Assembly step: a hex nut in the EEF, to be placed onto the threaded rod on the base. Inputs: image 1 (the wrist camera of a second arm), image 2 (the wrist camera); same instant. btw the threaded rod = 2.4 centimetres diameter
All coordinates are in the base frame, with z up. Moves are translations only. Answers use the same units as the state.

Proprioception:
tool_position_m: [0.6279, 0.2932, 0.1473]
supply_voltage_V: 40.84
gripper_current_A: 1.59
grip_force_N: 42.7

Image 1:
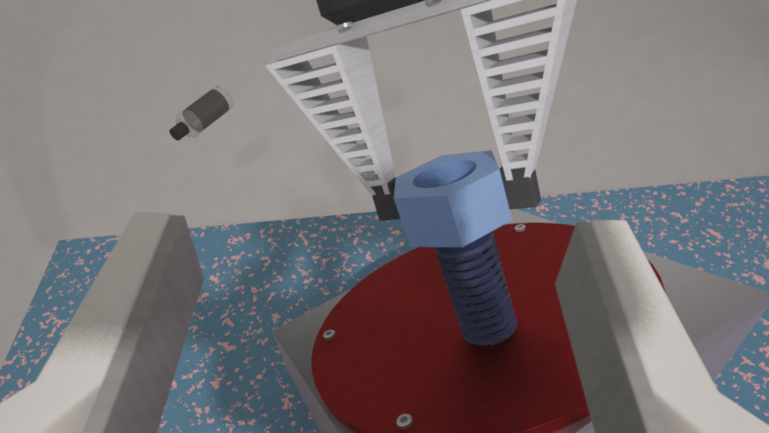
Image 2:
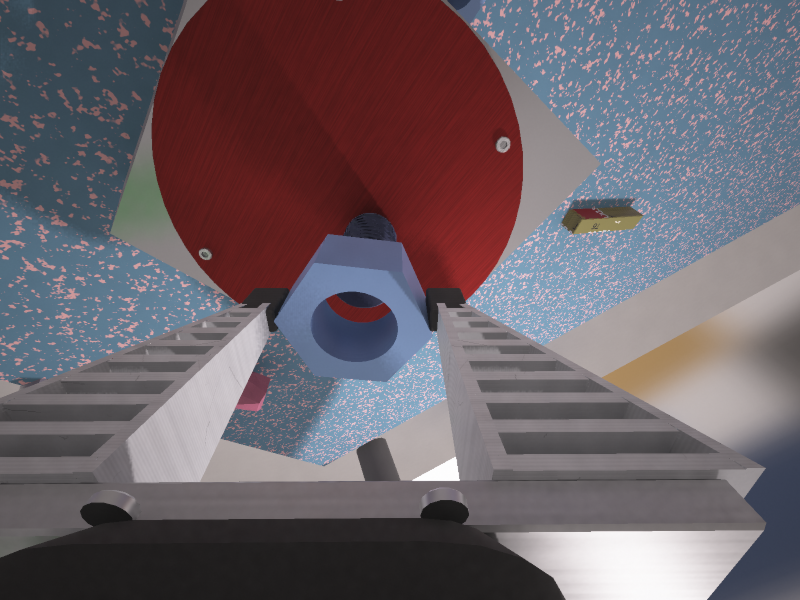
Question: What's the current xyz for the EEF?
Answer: [0.6279, 0.2932, 0.1473]
